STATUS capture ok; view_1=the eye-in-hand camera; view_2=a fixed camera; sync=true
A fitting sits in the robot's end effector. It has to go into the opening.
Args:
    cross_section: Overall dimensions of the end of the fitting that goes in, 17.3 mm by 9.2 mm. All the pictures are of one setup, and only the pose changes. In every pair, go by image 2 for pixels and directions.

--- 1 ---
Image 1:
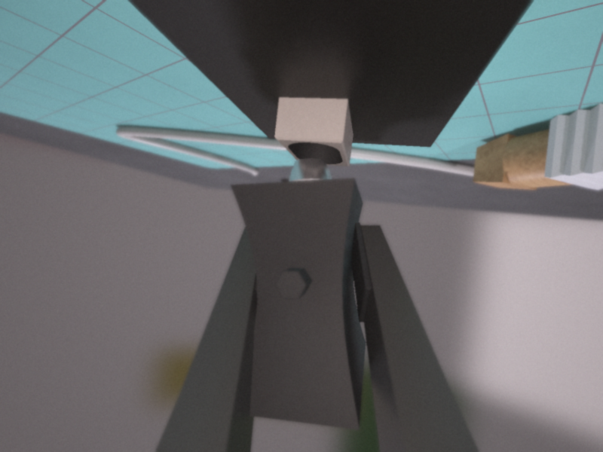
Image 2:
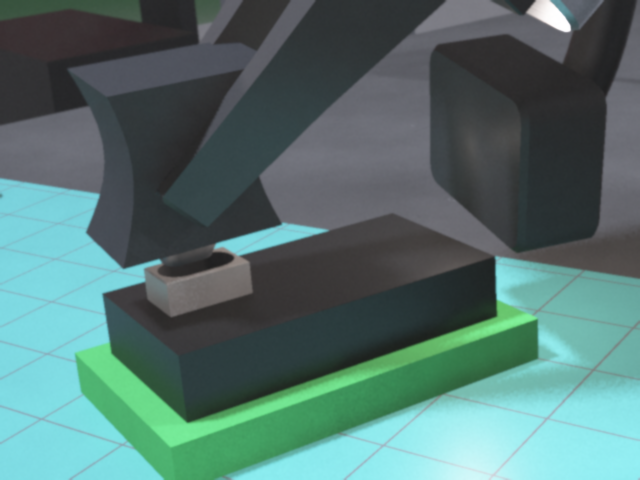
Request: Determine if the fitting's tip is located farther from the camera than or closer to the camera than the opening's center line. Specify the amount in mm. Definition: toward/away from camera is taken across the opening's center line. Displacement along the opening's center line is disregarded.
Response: 0.4 mm farther
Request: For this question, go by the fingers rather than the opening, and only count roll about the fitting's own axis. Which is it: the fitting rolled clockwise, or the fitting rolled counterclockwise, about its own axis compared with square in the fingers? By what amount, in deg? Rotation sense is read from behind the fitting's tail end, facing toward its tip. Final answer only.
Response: 11 deg counterclockwise
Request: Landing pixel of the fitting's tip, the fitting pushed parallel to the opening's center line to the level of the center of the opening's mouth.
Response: (187, 264)

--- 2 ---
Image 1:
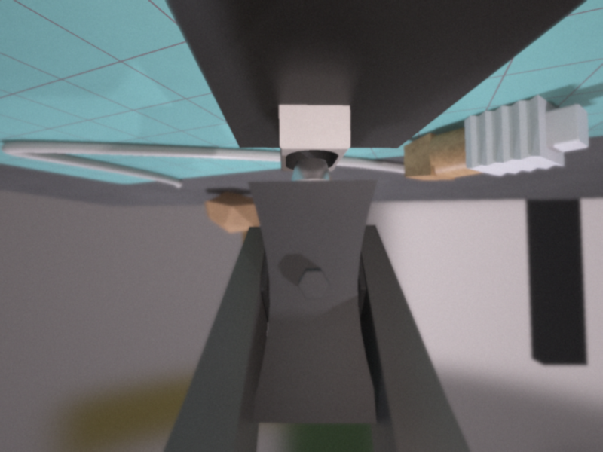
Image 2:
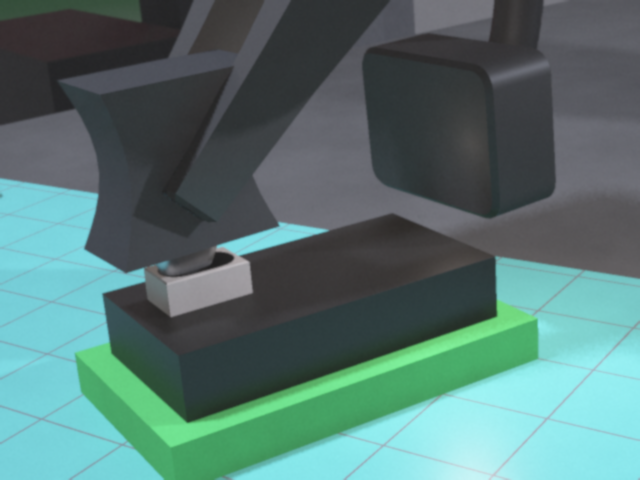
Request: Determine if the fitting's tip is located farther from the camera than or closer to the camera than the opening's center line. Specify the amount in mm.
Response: 1.4 mm closer
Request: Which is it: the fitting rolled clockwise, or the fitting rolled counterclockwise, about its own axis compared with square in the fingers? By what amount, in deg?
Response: 0 deg
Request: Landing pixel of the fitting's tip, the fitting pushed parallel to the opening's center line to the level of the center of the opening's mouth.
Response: (186, 267)

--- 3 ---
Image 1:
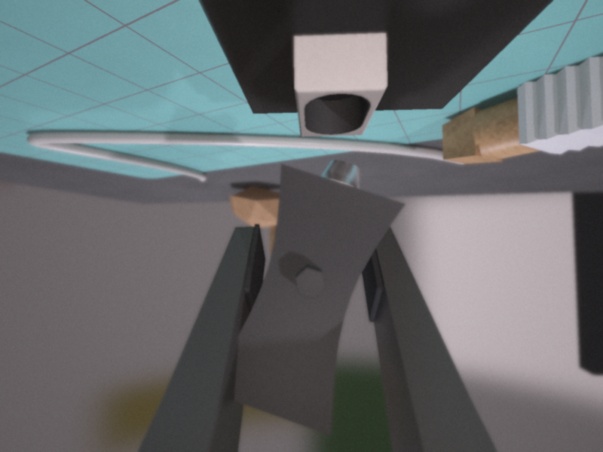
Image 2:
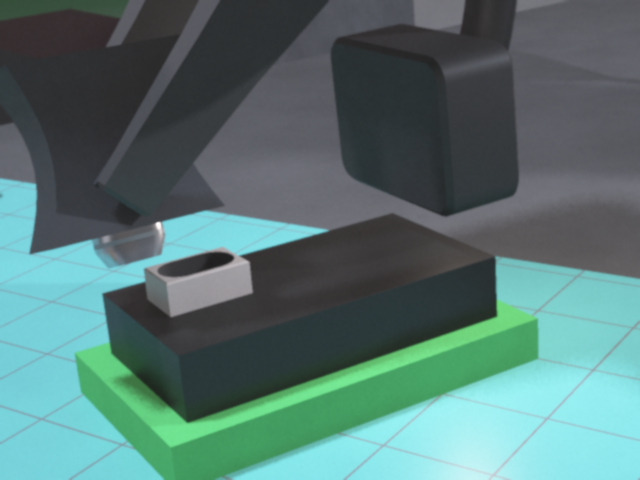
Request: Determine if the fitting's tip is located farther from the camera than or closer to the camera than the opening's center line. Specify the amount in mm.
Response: 9.0 mm closer
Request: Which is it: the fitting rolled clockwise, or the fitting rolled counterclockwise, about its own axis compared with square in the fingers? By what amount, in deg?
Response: 0 deg
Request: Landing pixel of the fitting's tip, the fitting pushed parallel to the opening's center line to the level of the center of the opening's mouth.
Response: (138, 285)

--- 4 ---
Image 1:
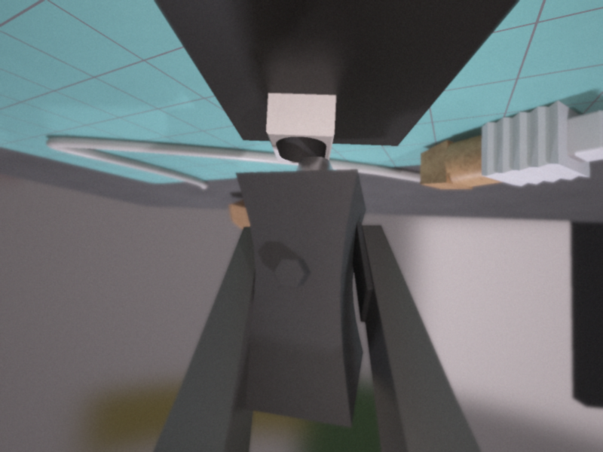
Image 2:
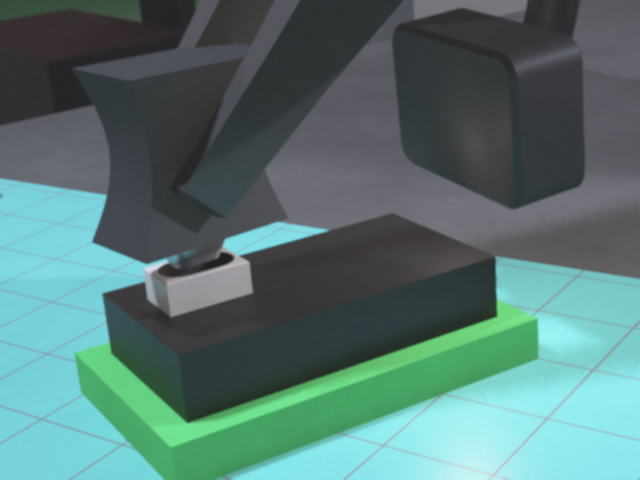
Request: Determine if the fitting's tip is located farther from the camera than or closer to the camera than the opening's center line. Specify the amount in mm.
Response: 4.3 mm closer
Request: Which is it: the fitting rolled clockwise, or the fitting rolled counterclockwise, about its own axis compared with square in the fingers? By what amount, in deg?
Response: 12 deg counterclockwise
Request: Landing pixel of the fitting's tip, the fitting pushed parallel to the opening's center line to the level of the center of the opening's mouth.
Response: (195, 270)

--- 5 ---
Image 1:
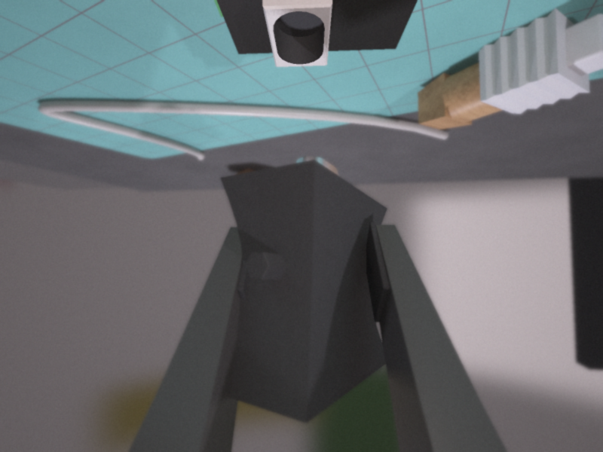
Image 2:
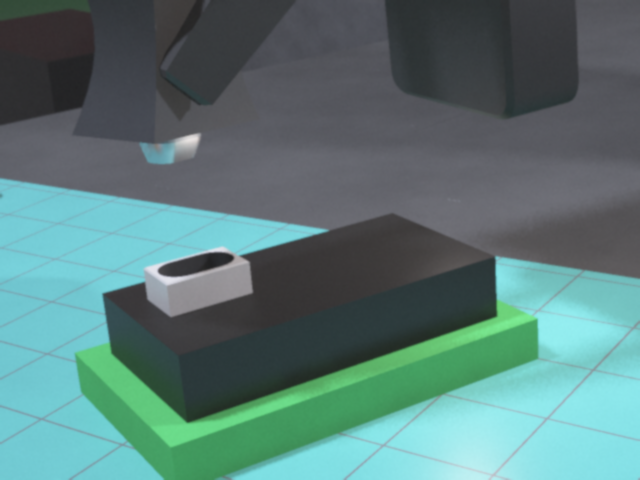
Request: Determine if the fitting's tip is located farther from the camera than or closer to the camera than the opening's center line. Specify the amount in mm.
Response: 5.4 mm closer
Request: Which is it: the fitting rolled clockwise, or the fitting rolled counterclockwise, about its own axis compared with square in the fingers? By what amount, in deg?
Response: 30 deg counterclockwise
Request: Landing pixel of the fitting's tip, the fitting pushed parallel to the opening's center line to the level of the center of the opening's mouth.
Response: (185, 273)
